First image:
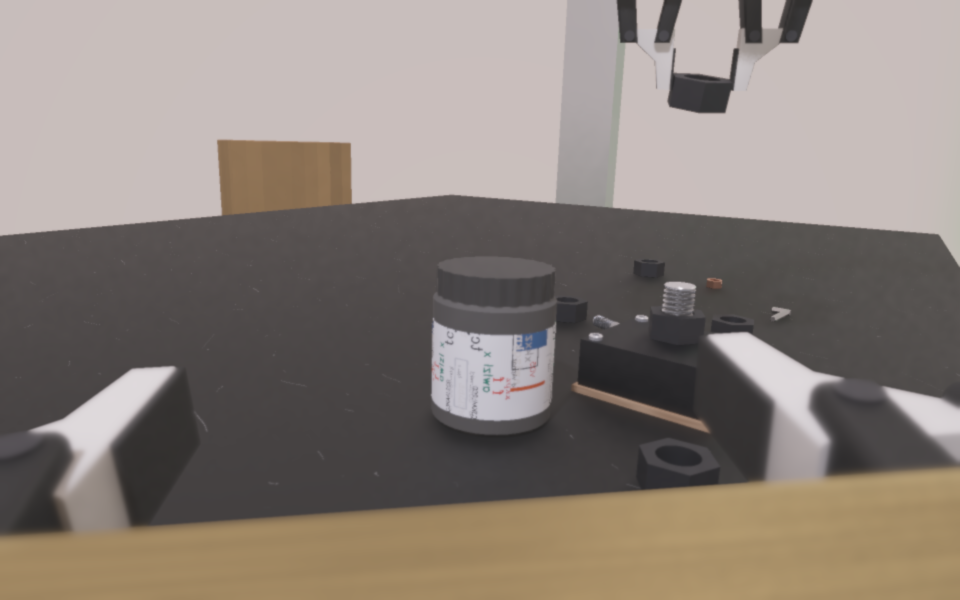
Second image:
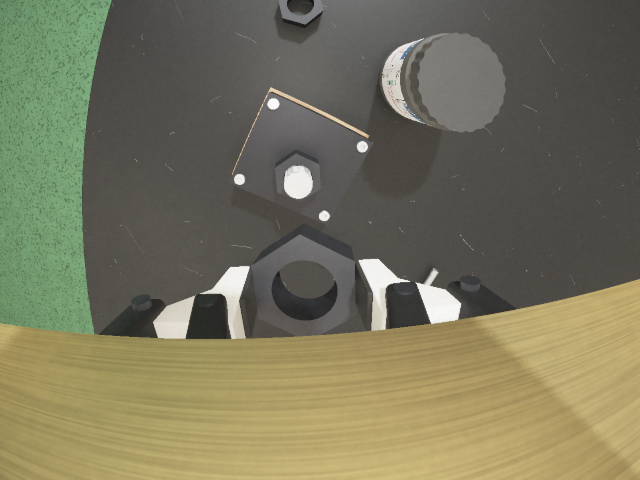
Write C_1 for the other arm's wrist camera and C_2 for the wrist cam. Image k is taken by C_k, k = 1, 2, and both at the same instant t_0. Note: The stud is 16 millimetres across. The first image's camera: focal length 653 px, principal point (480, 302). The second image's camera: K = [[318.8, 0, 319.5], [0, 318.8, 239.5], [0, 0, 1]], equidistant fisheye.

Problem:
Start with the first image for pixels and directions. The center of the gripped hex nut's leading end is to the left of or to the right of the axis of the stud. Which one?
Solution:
Left
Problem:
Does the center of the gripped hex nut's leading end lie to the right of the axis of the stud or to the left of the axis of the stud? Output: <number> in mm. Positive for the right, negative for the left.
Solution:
-1.8
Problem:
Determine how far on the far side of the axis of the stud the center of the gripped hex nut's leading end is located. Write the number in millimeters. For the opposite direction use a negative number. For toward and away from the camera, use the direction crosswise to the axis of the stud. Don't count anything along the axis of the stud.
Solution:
-0.9
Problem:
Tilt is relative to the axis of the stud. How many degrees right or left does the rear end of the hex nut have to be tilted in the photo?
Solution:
6.9° left.
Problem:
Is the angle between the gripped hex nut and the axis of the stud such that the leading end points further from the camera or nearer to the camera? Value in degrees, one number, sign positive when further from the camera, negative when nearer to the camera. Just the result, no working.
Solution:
+12.2
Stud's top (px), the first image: (680, 284)
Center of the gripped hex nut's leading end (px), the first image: (695, 107)
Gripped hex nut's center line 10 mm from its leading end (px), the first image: (700, 85)
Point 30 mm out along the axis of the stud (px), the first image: (686, 225)
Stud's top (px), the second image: (298, 185)
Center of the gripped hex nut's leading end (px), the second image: (308, 272)
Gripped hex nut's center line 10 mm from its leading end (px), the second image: (305, 286)
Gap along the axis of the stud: 86.1 mm
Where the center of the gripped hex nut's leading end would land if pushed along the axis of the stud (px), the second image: (301, 184)
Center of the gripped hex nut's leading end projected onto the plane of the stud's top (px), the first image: (676, 284)
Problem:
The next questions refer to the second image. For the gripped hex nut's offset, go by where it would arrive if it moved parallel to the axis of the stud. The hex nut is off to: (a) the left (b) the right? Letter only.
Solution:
b
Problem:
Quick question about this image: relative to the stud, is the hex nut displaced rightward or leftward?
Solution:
It's displaced rightward.
